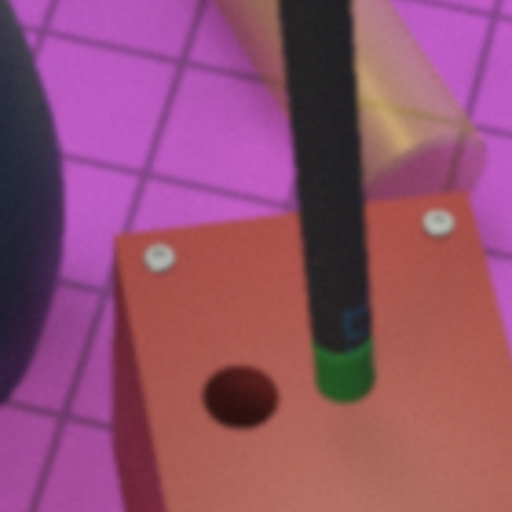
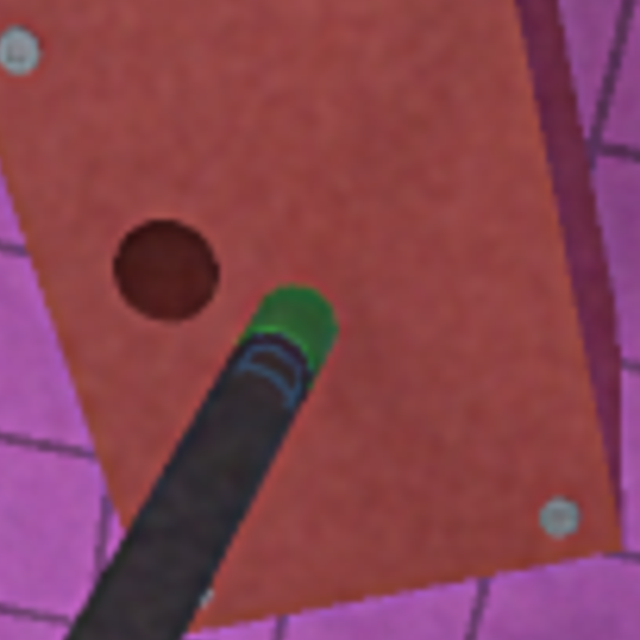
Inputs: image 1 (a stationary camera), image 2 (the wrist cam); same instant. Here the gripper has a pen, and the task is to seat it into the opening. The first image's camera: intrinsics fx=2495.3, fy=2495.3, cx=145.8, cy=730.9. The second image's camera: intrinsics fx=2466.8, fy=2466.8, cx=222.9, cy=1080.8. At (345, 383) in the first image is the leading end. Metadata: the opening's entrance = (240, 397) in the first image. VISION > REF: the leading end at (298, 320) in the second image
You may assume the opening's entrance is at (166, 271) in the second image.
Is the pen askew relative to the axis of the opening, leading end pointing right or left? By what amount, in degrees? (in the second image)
8° right

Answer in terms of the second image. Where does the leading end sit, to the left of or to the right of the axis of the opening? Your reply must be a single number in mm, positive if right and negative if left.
13.3

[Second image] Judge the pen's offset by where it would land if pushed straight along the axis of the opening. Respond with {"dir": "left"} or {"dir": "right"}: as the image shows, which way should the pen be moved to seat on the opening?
{"dir": "left"}

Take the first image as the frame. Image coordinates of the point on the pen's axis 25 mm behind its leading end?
(336, 263)

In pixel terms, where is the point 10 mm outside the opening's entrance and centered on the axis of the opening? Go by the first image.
(244, 354)

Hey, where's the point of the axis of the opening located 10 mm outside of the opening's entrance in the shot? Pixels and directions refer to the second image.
(152, 316)

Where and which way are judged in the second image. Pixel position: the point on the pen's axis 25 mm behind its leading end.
(233, 438)

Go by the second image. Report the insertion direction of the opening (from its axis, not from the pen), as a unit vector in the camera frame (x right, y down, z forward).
[0.11, -0.66, 0.75]

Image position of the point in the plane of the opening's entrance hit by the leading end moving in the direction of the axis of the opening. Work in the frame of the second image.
(305, 288)

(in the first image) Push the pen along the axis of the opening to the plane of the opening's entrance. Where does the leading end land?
(341, 414)

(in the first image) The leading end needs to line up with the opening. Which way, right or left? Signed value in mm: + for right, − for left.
-13.4
